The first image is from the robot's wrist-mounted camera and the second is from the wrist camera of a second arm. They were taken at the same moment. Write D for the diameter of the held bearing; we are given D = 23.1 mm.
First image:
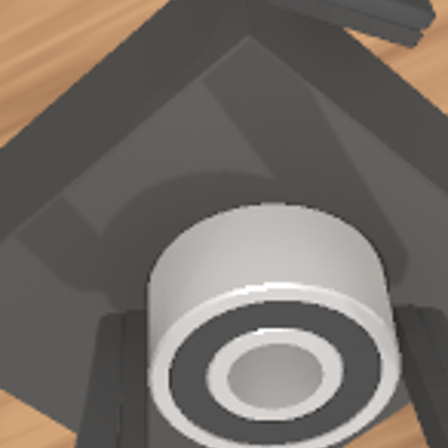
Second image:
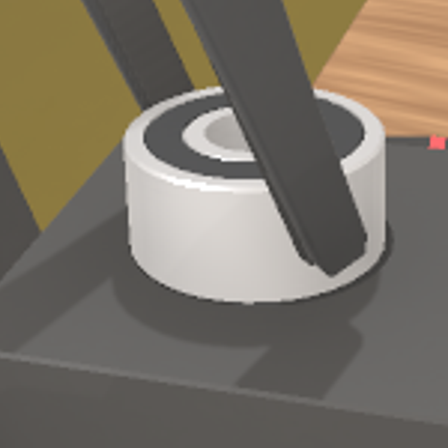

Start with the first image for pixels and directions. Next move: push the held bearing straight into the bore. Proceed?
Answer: Yes. It's lined up and straight, so guide it straight in.
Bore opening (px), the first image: [267, 294]
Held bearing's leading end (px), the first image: [266, 293]
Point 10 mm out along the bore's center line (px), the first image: [275, 374]
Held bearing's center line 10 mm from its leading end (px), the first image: [274, 372]
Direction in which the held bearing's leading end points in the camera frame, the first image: [-0.04, -0.55, 0.83]
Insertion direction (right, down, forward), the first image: [-0.03, -0.55, 0.83]
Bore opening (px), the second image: [260, 236]
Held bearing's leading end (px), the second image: [256, 236]
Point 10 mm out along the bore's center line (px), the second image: [258, 137]
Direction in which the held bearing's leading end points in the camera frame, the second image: [0.05, 0.93, 0.35]
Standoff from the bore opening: 0 mm
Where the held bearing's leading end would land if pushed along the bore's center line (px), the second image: [257, 238]
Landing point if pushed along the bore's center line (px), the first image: [266, 291]
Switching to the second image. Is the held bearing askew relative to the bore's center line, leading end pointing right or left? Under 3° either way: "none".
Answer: none
